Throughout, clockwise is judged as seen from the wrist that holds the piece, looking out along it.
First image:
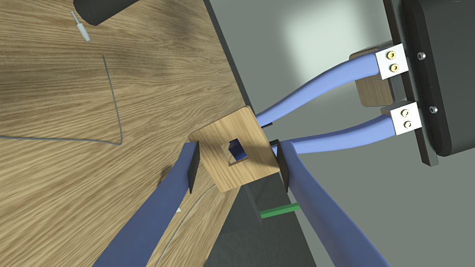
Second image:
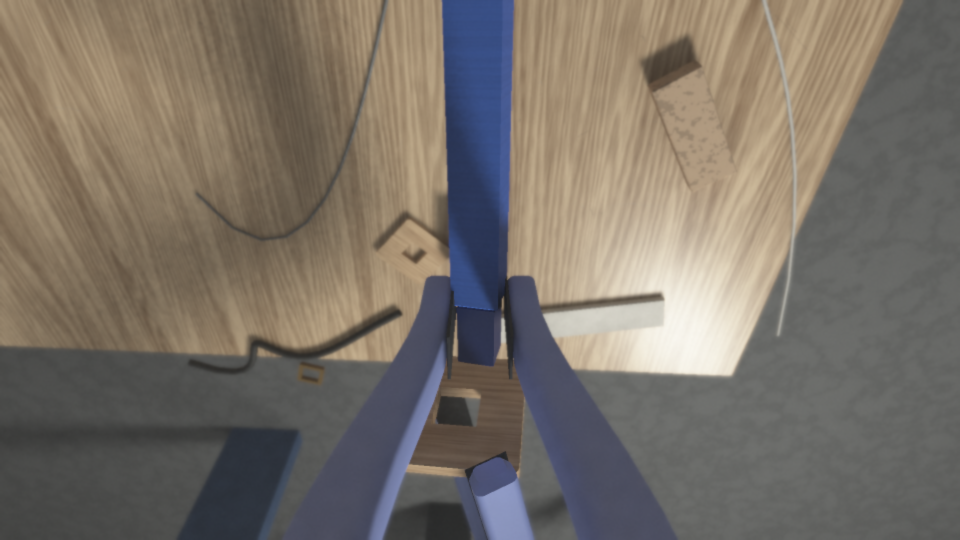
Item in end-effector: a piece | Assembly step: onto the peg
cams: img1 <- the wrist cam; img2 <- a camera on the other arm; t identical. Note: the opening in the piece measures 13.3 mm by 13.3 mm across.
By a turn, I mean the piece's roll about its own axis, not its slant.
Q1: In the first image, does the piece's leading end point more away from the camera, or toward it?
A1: Away
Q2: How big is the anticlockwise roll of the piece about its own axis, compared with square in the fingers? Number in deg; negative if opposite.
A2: 29
